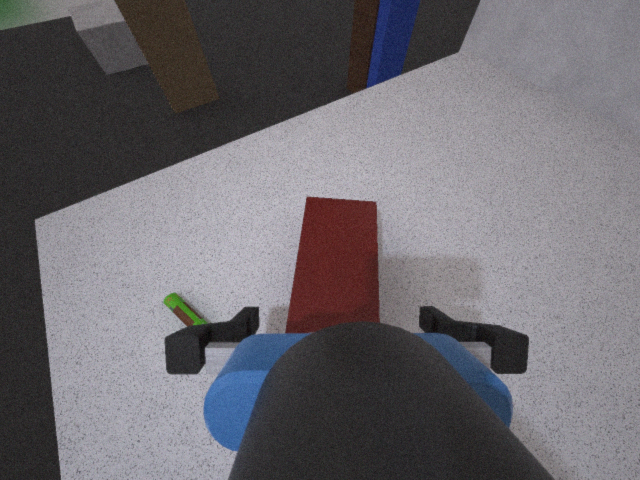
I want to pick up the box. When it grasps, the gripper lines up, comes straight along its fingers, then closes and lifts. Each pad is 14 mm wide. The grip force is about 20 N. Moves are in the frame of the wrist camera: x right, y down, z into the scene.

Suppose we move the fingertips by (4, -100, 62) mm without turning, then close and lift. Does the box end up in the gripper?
No.

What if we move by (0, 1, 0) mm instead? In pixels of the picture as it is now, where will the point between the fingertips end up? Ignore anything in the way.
(339, 318)

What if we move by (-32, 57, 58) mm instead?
(298, 359)

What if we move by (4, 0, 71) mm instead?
(337, 293)

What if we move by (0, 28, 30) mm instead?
(336, 339)

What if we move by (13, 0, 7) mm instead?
(356, 313)

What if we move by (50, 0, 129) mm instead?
(372, 283)

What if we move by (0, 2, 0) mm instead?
(338, 319)

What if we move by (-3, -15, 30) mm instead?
(332, 286)
